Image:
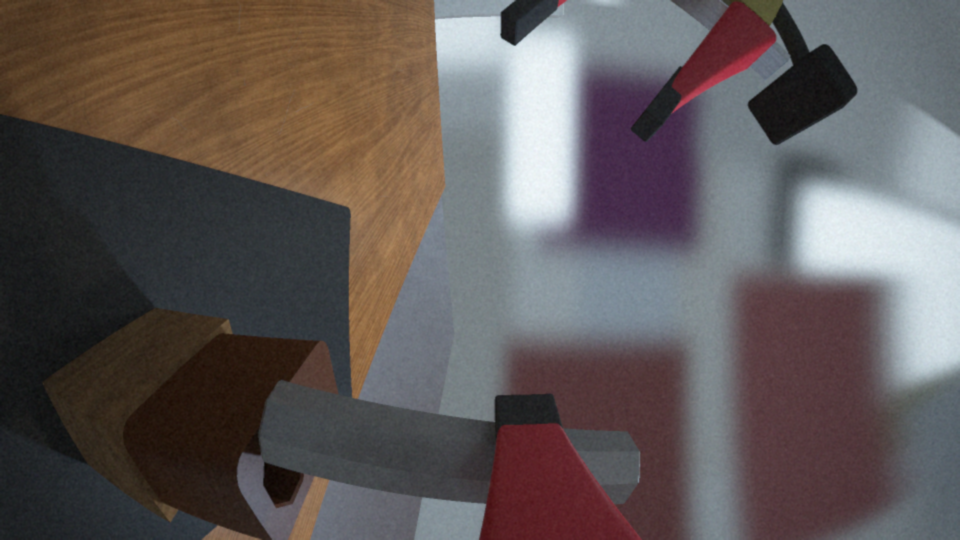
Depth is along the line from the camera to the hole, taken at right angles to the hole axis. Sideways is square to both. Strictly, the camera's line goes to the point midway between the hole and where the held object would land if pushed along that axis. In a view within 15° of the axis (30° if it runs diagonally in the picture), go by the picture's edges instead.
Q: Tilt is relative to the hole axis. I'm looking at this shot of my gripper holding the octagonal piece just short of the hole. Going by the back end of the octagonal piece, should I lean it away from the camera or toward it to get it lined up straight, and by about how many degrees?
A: Toward the camera, 13°
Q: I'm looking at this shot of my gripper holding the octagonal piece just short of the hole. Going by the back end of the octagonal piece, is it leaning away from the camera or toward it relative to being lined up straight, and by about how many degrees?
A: Away from the camera, 13°
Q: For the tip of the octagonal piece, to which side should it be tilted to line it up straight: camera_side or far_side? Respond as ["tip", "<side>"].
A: ["tip", "far_side"]
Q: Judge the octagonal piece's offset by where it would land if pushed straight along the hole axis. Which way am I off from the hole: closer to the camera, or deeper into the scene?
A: Closer to the camera.
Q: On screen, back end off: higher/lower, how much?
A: Lower, 6°
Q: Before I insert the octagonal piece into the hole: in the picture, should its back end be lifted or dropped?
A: Lifted
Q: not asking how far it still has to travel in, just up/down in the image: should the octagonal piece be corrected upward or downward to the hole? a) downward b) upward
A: a
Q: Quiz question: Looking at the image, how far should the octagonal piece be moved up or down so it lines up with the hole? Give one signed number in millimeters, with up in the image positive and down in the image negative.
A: -13.6 mm
